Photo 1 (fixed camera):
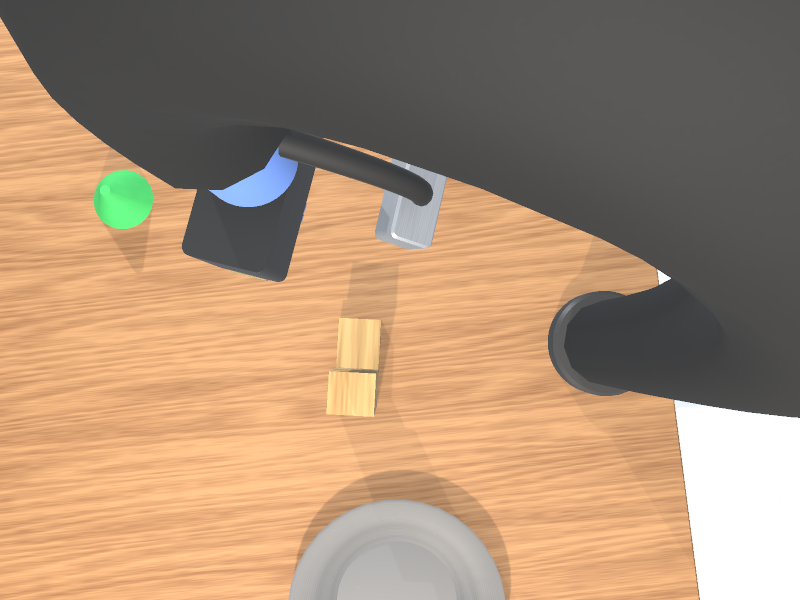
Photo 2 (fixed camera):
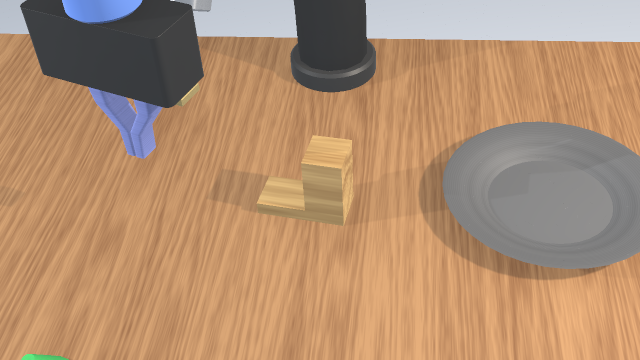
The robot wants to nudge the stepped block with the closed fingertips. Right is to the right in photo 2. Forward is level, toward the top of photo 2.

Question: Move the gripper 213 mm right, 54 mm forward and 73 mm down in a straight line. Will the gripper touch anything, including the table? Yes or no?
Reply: Yes
